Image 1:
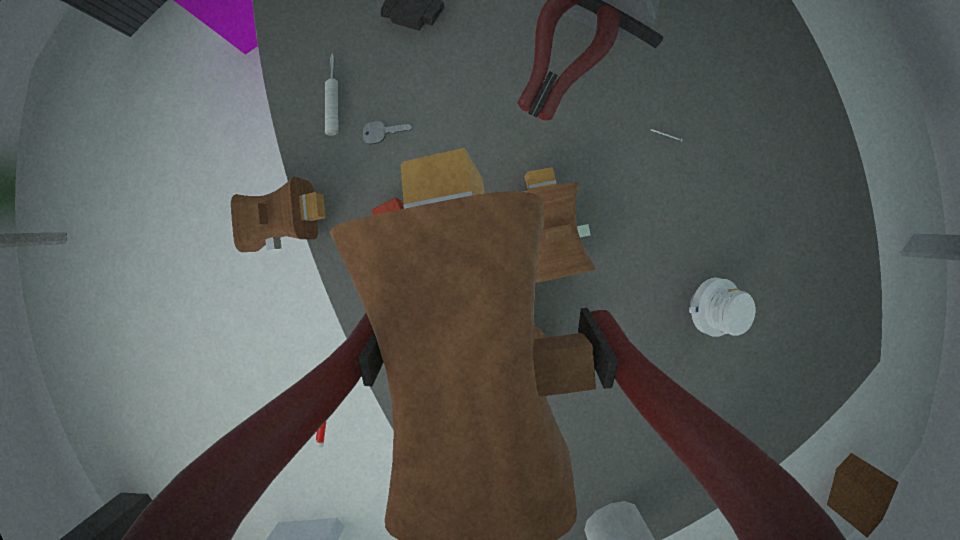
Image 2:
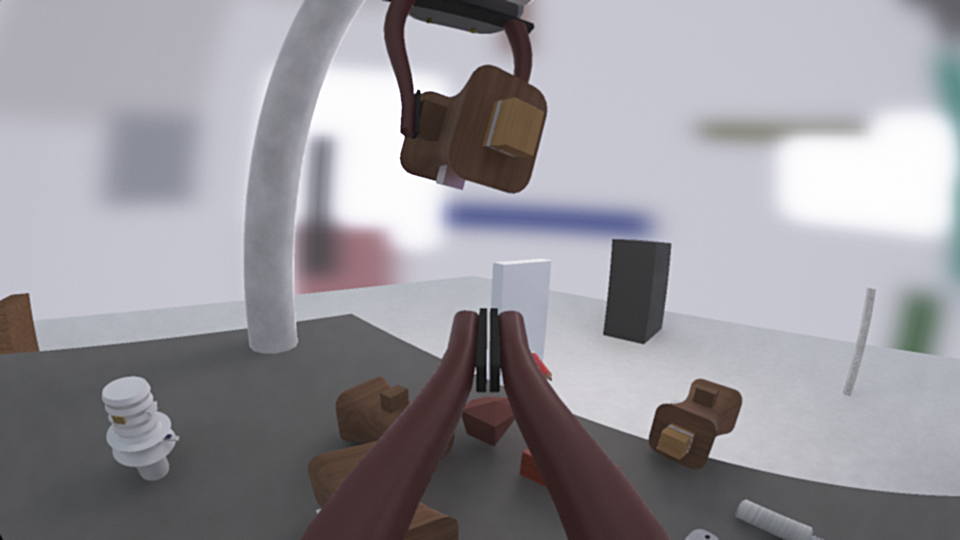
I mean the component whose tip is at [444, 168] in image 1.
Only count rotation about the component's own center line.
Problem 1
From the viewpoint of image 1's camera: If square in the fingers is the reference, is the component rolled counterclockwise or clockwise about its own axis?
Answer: counterclockwise
